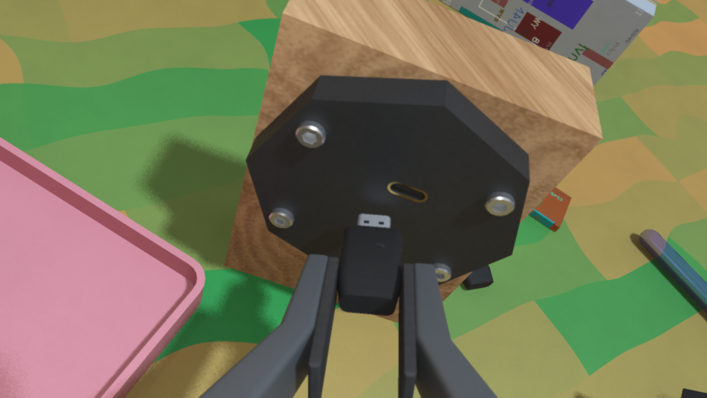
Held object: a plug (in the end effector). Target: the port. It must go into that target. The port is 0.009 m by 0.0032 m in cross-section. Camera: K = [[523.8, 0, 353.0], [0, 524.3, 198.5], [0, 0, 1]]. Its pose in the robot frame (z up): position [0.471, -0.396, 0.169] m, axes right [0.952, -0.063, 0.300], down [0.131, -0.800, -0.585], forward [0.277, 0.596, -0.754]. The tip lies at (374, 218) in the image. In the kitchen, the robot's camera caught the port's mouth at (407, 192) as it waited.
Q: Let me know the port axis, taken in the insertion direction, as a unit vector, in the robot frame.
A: [0.26, 0.97, 0.00]

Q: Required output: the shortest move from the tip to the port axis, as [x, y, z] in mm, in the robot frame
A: [4.4, -1.2, 10.5]

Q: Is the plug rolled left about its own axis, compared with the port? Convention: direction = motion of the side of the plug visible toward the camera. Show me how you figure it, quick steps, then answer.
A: Across its tip, its midline runs from (358, 216) to (390, 219)
Matched to the port, that would run from (359, 213) to (389, 222)
So it's rolled about 17° left
Final answer: yes

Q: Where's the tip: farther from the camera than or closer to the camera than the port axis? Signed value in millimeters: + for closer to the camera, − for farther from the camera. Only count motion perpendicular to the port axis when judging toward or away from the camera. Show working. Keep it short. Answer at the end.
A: Tip at (374, 218), port at (407, 192)
Gap along the axis ≈ 2.6 mm
Pushed straight in, it lands at (375, 210)
Its miss has a component of 23.8 px farther from the camera
Scale that way ≈ 2.62 px/mm
Offset = 23.8 / 2.62 = 9.1 mm
Final answer: -9.1

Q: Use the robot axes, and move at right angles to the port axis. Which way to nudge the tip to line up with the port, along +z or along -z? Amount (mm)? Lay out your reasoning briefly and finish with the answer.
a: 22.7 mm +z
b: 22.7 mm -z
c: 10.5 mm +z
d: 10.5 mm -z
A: Move right ≈ 7.0 mm, along [0.94, -0.25, 0.24]
Move farther from the camera ≈ -9.1 mm, along [0.23, -0.06, -0.97]
z: 7.0 × 0.24 + -9.1 × -0.97 = 10.5 mm
Final answer: c

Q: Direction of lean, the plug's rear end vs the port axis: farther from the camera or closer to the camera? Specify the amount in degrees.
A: closer, 12°

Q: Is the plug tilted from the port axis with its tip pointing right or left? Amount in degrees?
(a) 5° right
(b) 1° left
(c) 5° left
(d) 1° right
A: c

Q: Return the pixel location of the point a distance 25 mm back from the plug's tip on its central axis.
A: (368, 290)

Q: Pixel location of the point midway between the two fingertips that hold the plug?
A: (369, 279)

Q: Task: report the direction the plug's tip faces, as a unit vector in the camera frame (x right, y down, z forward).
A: [0.08, -0.60, 0.80]

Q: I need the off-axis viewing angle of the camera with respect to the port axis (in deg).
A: 48°

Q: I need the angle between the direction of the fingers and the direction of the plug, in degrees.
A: 6°

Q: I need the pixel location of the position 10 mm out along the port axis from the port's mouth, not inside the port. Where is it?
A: (402, 223)

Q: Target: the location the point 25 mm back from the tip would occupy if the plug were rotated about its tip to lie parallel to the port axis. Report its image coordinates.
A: (356, 303)
